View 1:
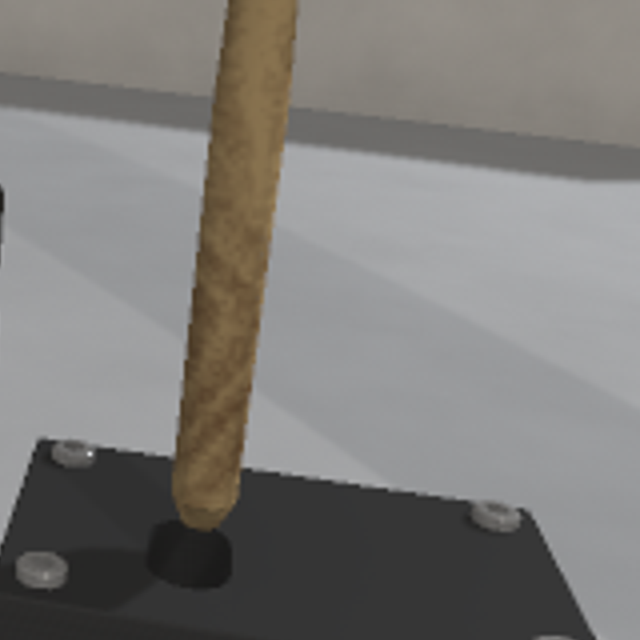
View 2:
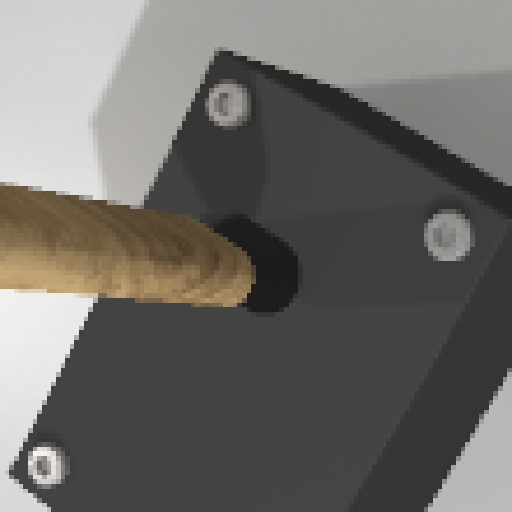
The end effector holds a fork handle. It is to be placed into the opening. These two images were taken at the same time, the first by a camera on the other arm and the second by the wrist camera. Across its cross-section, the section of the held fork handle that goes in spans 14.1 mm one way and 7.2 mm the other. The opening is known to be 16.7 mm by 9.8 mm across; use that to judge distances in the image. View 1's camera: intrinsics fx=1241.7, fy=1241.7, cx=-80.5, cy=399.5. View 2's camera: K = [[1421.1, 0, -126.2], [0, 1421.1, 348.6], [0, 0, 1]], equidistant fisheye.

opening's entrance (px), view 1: [188, 553]
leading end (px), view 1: [200, 512]
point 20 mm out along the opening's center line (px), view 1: [214, 395]
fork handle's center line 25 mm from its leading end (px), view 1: [225, 305]
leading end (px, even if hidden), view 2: [219, 262]
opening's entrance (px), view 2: [243, 260]
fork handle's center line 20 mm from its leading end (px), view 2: [136, 251]
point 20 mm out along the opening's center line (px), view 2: [163, 256]
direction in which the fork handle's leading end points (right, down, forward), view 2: [0.65, 0.01, 0.76]
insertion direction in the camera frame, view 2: [0.66, -0.03, 0.75]
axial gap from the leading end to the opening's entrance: 0.6 cm
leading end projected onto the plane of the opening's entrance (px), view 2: [239, 263]
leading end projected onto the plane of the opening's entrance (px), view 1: [193, 554]
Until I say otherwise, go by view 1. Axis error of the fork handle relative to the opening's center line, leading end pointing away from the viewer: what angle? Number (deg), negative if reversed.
1
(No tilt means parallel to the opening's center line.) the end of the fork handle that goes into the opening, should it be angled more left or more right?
left
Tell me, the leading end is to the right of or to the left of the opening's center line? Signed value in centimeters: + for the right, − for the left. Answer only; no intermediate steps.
0.1
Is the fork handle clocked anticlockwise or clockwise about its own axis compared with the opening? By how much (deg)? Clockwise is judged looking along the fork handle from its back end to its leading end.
0°
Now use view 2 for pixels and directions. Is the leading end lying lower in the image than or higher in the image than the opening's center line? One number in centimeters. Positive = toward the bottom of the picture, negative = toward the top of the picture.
0.0
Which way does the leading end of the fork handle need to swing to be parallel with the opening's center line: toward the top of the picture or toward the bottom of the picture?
up
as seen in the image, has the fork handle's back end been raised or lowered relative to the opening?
it's been raised.
